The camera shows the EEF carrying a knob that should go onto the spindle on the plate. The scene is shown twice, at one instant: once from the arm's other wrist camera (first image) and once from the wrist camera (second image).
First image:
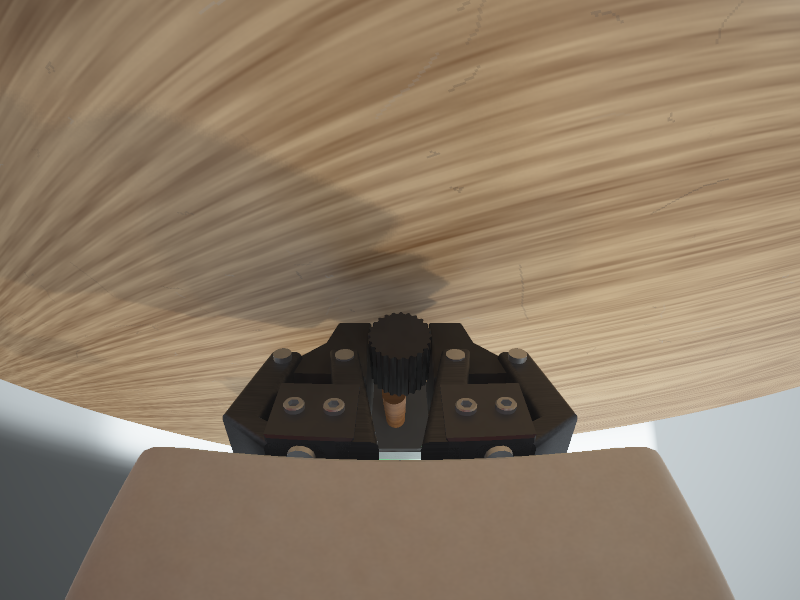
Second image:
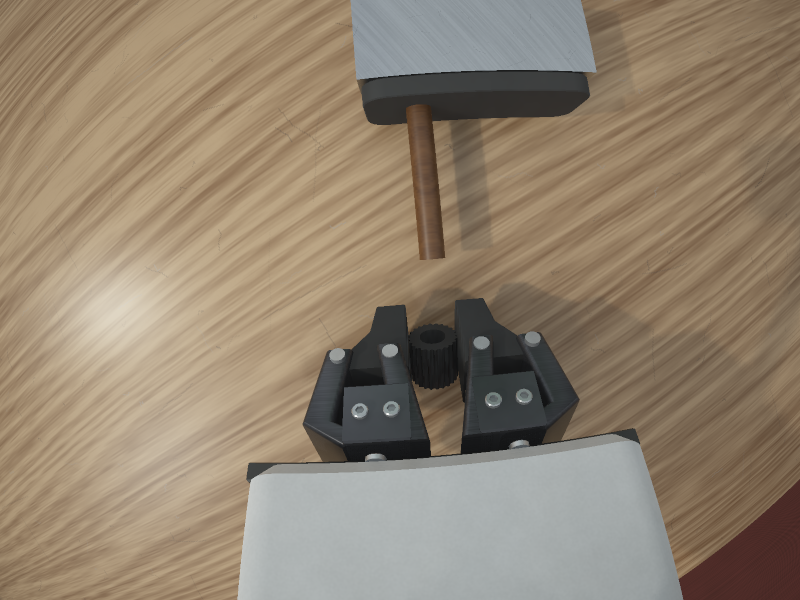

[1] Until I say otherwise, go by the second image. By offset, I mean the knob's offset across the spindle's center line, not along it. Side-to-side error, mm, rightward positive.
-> -2.0 mm
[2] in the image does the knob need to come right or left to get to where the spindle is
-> right
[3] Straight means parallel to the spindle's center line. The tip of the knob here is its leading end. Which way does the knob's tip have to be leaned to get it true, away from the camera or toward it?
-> Away
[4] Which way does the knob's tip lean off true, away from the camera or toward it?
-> Toward
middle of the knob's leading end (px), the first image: (400, 372)
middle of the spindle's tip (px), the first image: (394, 392)
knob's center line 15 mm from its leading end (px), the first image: (400, 337)
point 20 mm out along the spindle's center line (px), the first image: (393, 376)
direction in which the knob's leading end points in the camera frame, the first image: [0.00, 0.73, 0.68]
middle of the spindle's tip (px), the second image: (432, 258)
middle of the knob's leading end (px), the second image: (432, 336)
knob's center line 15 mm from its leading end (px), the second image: (434, 372)
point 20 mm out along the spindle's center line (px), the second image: (437, 320)
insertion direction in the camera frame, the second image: [-0.09, -0.99, -0.12]
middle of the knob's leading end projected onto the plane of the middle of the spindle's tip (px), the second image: (426, 259)
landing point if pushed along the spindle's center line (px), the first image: (400, 393)
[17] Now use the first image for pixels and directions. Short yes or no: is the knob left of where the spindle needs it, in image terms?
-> No
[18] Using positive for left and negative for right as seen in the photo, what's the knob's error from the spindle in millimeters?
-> -2.0 mm
